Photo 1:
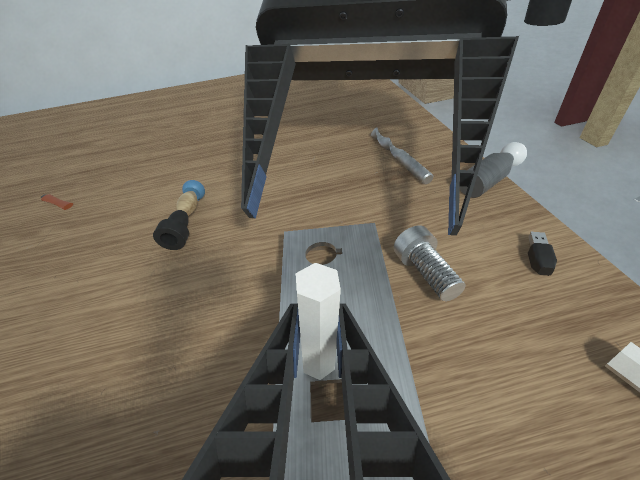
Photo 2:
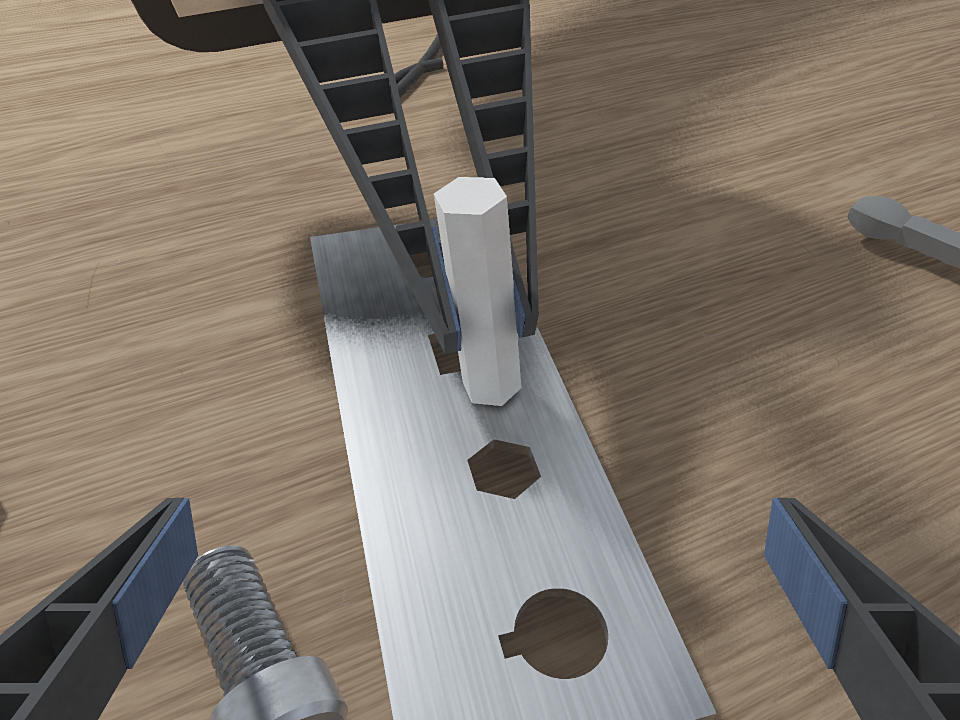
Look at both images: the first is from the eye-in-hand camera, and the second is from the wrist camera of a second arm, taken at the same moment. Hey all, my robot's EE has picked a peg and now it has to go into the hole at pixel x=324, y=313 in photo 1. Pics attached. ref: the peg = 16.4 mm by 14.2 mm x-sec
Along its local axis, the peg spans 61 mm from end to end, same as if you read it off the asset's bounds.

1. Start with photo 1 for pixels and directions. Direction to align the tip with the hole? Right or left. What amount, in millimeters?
Right, 7.3 mm
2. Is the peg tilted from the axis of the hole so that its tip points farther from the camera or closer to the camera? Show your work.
Tip at [318, 362]
50 mm back along its center line: [317, 300]
If it were straight, that would be at [304, 297]
The difference has a component of 4.2 px closer to the camera
At about 2.28 px/mm, that's 4.2 / 2.28 = 1.8 mm
Its back end leans asin(1.8 / 50) = 2° that way, so its tip points farther from the camera
Final answer: Farther
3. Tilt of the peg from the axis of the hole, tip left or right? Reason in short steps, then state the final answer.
Tip at [318, 362]
50 mm back along its center line: [317, 300]
If it were straight, that would be at [304, 297]
The difference has a component of 12.6 px right
At about 2.81 px/mm, that's 12.6 / 2.81 = 4.5 mm
Its back end leans asin(4.5 / 50) = 5° that way, so its tip points left
Final answer: Left
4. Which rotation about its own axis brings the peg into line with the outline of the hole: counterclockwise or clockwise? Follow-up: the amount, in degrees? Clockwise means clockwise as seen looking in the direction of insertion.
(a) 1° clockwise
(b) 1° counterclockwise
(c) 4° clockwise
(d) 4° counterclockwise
c
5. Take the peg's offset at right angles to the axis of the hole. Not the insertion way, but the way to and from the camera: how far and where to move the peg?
26.5 mm farther from the camera
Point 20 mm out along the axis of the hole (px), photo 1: [321, 289]
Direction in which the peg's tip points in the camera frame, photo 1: [0.00, 0.71, 0.71]
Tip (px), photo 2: [491, 385]
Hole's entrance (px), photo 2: [503, 468]
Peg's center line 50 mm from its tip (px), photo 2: [474, 235]
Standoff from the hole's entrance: 0.9 mm
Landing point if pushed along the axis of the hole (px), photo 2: [491, 387]
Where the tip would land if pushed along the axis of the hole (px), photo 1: [318, 363]
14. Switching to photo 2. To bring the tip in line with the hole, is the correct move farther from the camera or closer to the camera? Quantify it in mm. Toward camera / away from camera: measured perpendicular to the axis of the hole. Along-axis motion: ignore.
Closer, 27.2 mm
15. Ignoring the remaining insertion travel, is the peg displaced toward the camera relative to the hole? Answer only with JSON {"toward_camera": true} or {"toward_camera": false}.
{"toward_camera": false}
